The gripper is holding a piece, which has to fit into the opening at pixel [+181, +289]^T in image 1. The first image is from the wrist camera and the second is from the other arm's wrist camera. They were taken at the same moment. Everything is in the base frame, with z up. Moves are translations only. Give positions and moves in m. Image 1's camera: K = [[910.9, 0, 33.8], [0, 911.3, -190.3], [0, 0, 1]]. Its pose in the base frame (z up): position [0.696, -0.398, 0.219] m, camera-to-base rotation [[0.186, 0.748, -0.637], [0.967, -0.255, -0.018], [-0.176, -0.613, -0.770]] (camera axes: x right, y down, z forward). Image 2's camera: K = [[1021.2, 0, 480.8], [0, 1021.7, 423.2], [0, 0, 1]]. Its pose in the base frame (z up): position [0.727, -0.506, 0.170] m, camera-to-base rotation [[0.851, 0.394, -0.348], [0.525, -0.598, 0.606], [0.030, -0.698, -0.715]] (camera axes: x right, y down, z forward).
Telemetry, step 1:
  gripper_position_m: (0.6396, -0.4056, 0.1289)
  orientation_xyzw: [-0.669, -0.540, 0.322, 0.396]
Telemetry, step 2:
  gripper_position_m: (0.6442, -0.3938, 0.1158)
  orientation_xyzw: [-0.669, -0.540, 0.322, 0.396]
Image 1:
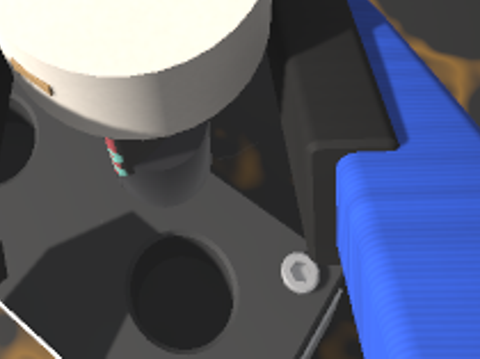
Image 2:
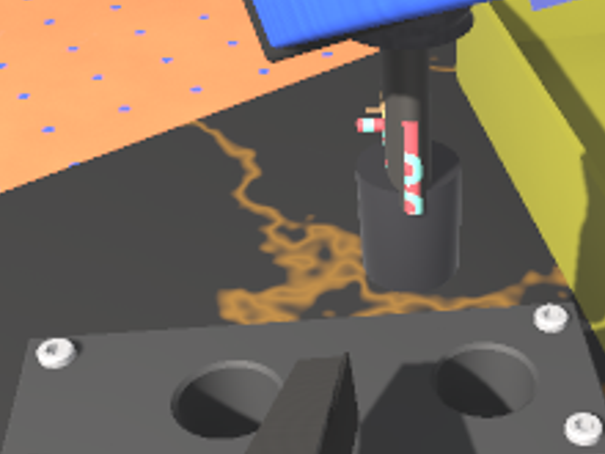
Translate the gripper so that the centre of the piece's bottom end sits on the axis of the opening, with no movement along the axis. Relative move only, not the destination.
(0.0163, -0.0024, 0.0000)
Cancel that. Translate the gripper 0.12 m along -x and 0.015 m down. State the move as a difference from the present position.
(-0.1200, 0.0000, -0.0150)
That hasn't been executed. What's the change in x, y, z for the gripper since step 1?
(0.0046, 0.0118, -0.0131)
